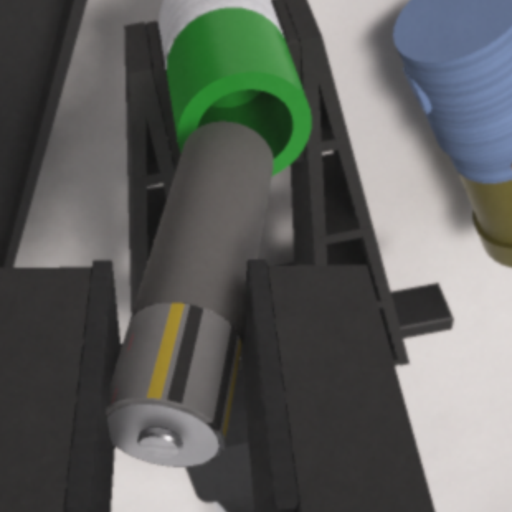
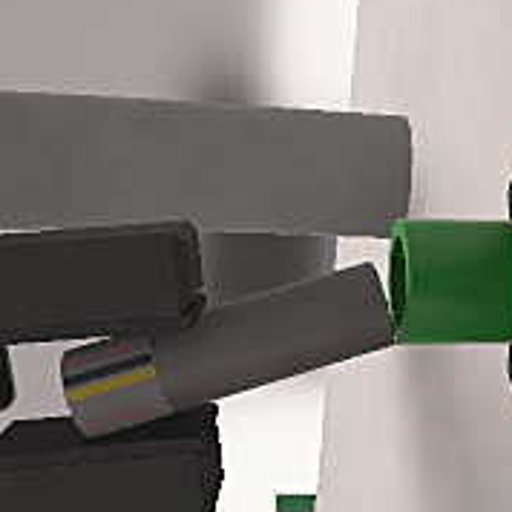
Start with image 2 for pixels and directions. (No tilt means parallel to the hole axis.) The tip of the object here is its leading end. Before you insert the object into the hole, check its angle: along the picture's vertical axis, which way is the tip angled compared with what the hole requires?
Up
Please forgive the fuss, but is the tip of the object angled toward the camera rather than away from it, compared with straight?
Yes
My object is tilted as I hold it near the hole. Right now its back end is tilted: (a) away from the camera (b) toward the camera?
a
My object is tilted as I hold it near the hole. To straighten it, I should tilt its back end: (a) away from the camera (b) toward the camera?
b
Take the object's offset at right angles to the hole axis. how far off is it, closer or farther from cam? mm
closer, 2.4 mm
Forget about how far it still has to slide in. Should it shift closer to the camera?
No
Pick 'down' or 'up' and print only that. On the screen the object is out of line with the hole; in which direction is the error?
down
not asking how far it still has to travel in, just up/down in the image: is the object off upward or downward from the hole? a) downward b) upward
a
